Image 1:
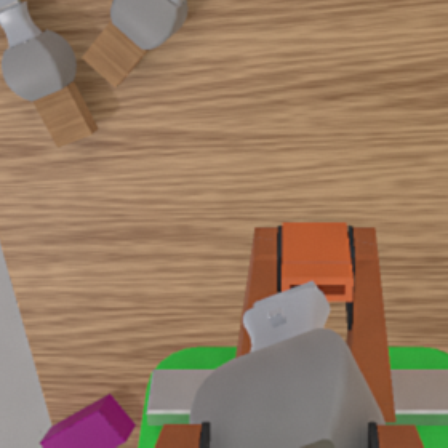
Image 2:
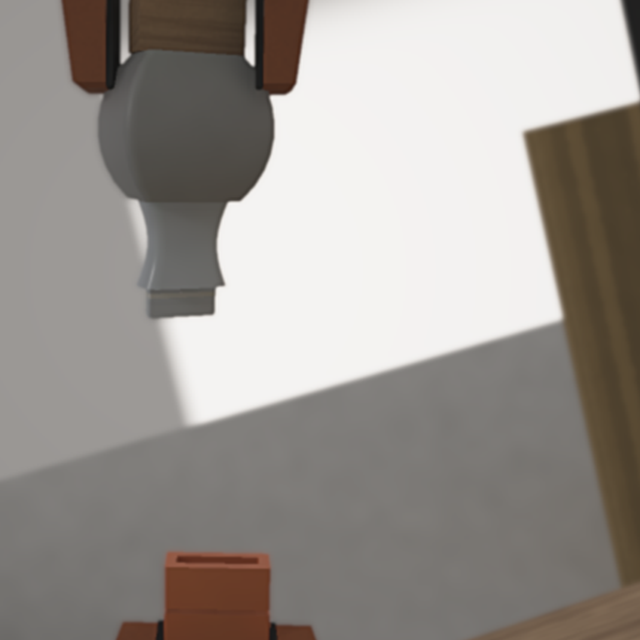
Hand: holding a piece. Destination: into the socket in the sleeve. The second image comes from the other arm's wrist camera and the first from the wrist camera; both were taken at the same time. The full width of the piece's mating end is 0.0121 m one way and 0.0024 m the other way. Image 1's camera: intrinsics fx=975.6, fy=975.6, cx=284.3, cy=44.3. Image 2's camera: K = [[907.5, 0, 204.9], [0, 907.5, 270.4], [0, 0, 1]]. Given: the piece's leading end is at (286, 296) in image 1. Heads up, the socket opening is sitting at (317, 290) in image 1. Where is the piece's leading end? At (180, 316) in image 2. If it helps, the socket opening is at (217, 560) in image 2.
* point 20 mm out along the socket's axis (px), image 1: (320, 343)
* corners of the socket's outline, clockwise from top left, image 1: (289, 284), (345, 284), (345, 295), (289, 295)
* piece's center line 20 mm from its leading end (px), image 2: (183, 199)
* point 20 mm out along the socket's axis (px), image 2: (219, 430)
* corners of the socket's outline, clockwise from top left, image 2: (177, 555), (258, 557), (259, 564), (176, 562)
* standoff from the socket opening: 3.46 cm
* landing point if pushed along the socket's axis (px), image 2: (178, 514)
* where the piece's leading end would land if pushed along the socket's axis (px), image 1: (286, 208)

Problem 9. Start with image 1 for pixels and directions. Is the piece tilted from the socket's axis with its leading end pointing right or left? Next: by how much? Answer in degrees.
left, 1 degree

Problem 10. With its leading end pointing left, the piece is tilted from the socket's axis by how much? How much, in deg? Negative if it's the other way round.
+1

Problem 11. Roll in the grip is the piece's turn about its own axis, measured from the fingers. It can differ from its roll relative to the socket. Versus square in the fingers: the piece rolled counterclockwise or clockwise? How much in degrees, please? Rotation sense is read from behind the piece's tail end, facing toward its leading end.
counterclockwise, 24 degrees

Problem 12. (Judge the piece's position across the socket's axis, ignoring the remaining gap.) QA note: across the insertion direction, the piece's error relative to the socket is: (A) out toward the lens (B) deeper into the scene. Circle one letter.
A

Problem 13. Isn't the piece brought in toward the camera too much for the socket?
Yes

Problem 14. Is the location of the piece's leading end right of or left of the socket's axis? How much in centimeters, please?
left, 0.63 cm

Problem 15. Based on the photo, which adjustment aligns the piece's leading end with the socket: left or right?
right

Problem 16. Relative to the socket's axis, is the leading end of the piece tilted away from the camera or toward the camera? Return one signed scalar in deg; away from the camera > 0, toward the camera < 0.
-4

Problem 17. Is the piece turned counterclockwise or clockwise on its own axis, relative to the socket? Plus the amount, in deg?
counterclockwise, 24 degrees

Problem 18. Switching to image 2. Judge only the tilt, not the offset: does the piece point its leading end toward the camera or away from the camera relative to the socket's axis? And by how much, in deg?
away, 4 degrees

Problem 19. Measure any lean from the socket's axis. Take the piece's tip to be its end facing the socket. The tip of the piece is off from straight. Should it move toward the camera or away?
toward
